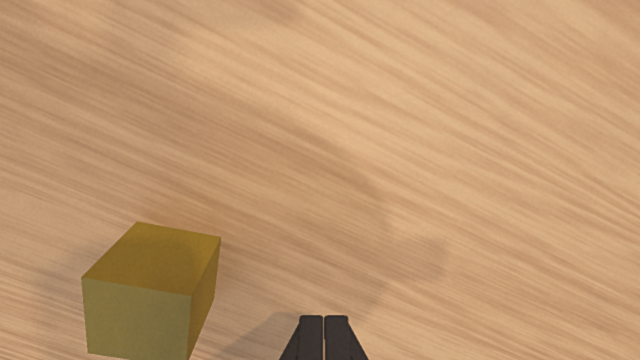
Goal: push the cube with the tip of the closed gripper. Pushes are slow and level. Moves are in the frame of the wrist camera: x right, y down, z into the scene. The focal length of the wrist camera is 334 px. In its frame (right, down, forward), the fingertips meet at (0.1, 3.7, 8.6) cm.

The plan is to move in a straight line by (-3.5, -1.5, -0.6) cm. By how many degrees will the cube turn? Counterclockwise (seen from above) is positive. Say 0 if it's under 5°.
36
